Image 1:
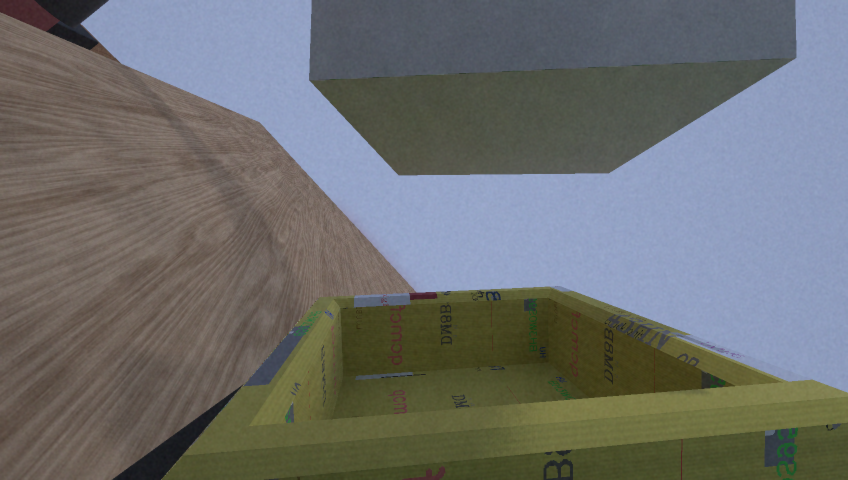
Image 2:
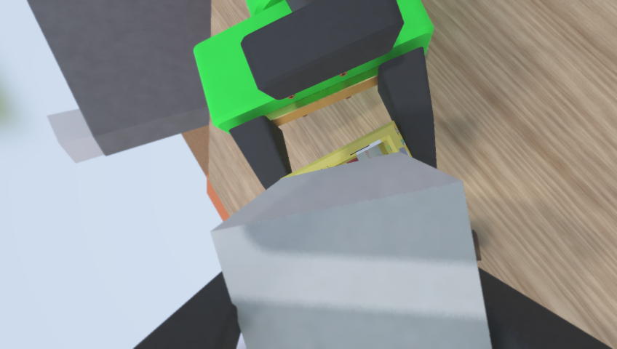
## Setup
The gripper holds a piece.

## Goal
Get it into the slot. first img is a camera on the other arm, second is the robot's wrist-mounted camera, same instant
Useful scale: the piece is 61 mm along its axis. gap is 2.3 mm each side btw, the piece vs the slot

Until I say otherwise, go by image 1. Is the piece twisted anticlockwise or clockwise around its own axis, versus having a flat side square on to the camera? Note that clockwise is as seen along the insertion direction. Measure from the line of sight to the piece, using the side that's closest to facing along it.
Anticlockwise

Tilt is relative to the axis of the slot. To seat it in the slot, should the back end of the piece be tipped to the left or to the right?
left

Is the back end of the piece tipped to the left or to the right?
right

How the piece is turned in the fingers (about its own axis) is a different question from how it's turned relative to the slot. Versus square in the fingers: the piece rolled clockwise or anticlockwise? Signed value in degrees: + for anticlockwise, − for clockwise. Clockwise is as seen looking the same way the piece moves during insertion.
14

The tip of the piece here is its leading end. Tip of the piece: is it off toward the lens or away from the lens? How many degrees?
Toward the lens, 6°

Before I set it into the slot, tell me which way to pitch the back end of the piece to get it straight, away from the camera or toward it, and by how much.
Toward the camera by 6°

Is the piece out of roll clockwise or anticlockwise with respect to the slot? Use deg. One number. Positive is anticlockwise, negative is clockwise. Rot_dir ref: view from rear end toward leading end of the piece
-14

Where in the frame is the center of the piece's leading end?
(509, 142)

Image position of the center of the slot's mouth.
(472, 324)

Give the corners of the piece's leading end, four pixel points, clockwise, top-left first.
(308, 80), (796, 58), (609, 173), (398, 175)

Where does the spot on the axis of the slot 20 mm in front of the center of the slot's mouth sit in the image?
(470, 217)

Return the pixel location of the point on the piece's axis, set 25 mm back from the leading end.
(510, 4)

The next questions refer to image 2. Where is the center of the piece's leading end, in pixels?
(351, 221)

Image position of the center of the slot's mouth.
(363, 207)

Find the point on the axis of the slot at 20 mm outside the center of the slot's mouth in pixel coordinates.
(366, 215)

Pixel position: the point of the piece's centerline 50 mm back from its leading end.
(352, 291)

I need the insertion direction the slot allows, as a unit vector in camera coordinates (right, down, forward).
[0.14, -0.07, 0.99]

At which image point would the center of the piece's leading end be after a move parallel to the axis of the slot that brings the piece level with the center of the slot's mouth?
(350, 207)

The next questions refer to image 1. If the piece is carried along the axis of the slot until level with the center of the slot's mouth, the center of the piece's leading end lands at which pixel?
(511, 327)

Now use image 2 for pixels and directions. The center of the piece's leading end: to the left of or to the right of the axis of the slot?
Left

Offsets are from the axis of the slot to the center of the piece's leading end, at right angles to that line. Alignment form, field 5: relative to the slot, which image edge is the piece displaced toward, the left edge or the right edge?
Left edge
